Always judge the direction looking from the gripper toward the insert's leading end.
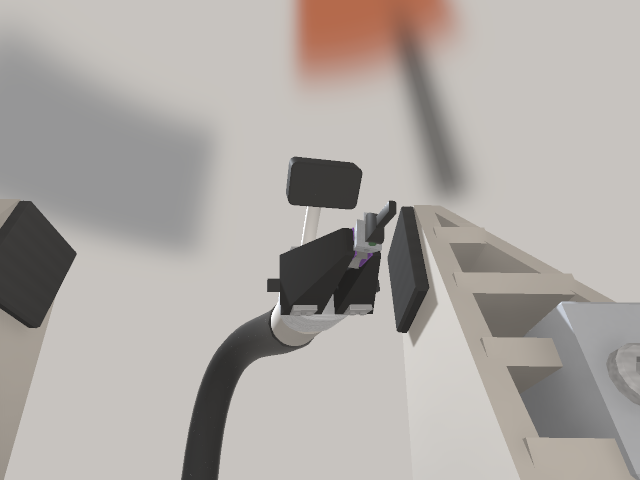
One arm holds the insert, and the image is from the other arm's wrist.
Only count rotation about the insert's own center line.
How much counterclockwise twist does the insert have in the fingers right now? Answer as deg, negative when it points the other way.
+8.0
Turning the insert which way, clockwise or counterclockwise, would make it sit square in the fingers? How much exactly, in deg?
clockwise, 8.0°
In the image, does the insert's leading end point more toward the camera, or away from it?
toward
